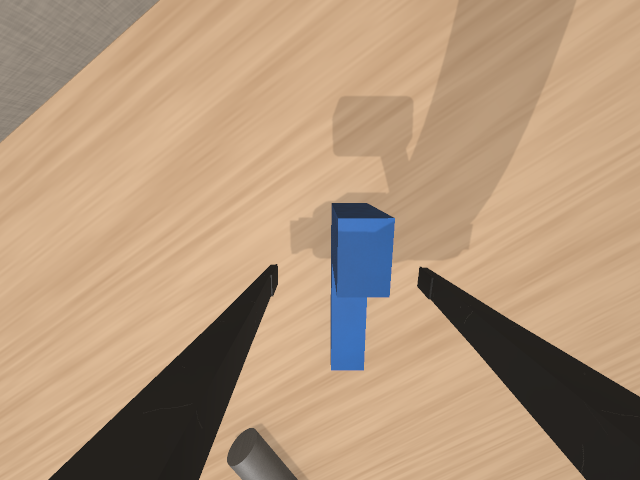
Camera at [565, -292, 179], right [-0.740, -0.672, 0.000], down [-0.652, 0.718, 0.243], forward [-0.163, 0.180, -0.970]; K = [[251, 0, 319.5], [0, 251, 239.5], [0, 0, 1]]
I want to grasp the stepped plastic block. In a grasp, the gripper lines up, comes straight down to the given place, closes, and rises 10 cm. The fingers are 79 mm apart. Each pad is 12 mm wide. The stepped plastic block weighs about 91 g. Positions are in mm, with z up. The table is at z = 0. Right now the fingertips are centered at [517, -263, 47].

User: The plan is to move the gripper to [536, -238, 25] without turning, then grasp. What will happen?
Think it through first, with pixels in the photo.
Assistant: Open fingertips: [236, 268] and [357, 270]
Their height above the table: 25 mm
Way in: a finger hits the stepped plastic block at [373, 291].
Answer: A finger hits the stepped plastic block on the way in.

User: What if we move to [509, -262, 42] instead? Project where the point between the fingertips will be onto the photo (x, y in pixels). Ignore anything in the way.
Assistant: [355, 280]

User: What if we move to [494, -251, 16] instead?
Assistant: [355, 290]

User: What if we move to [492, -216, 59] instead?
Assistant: [325, 367]
